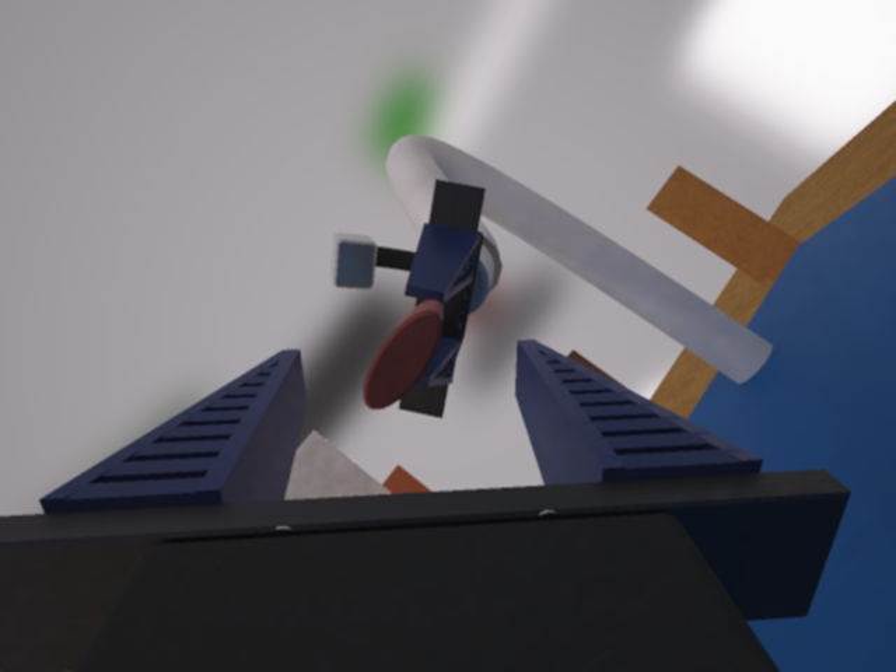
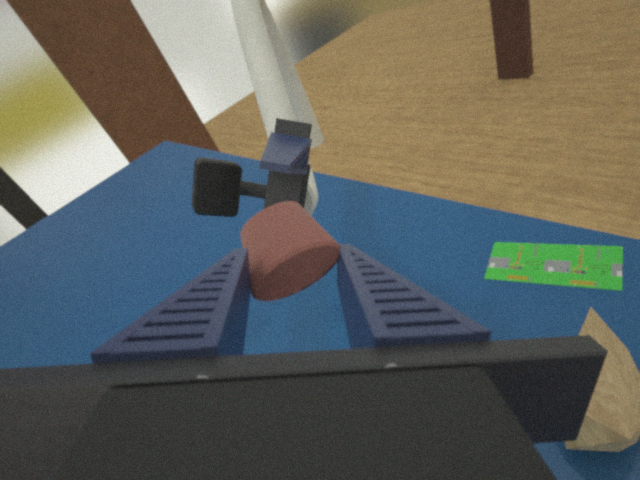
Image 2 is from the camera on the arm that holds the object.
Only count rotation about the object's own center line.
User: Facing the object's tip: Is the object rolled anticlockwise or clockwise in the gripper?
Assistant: Clockwise
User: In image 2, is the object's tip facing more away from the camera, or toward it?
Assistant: Away
